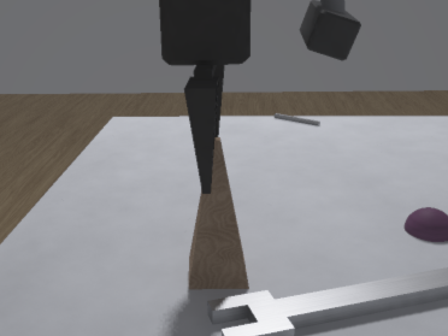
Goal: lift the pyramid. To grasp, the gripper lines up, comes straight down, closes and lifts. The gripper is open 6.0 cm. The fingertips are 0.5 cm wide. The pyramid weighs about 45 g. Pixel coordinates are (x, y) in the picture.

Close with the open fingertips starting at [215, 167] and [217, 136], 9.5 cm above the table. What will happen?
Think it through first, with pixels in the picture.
Way in: clear.
The fingers overlap it by 0.9 cm from their tips.
Width at the pads: 0.8 cm
Once gripped, the pads press on it about 10° from head-on.
Weight: about 45 g
Center of mass: [217, 236], 0.1 cm horizontally from the middle of where it's gripped
The pads can hold that.
Answer: It's held firmly, and lifts cleanly.
